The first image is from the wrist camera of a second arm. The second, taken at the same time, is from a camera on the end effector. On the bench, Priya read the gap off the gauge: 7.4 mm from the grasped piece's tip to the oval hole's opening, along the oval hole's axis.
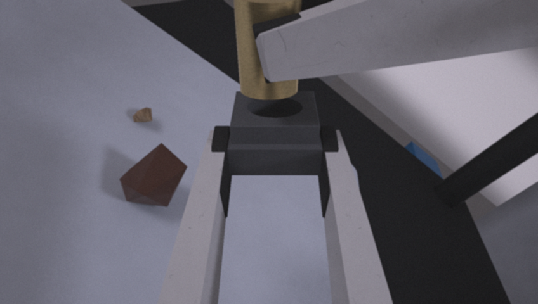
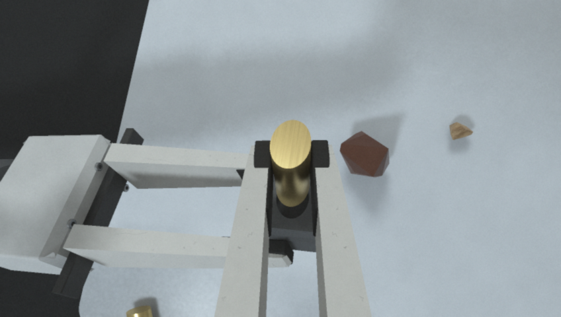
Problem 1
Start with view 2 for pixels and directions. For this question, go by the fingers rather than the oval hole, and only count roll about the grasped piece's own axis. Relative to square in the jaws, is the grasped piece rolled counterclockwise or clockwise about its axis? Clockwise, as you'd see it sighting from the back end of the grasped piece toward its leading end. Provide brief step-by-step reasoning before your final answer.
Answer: Across its leading end, its midline runs from (276, 182) to (309, 186)
Square in the fingers, that would run from (276, 184) to (309, 184)
So it's rolled about 8° clockwise
Answer: clockwise
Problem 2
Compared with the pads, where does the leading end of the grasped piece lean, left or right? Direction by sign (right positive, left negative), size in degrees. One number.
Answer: 1
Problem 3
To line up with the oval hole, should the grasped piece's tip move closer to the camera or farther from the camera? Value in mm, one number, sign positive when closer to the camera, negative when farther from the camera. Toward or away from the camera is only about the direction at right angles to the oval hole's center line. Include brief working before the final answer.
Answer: View 2: leading end at (292, 184), oval hole at (292, 196)
View 1: leading end at (268, 89), oval hole at (274, 107)
Let g be the gap along the axis, d the offset away from view 2's camera, and s the offset to the right in view 2
s ≈ 0.3 mm
In view 2 it looks 5.2 mm out along the axis: 0.43 g + 0.9 d = 5.2
In view 1 it looks 6.3 mm out along the axis: 0.85 g - 0.09 d + 0.52 s = 6.3
Solving: g = 7.5 mm, d = 2.2 mm
Answer: 2.2
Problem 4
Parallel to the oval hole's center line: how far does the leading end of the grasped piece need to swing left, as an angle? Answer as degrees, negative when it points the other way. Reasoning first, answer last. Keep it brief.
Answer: Leading end at (292, 184)
30 mm back along its center line: (290, 146)
If it were straight, that would be at (290, 146)
The difference has a component of 0.0 px left
At about 2.76 px/mm, that's 0.0 / 2.76 = 0.0 mm
Its back end leans asin(0.0 / 30) = 0° that way
Answer: 0
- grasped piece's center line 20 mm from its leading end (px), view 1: (268, 35)
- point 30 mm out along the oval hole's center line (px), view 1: (274, 27)
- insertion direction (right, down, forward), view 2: [0.04, 0.53, 0.85]
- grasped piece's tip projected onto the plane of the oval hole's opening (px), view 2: (293, 192)
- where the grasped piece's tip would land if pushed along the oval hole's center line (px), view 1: (269, 107)
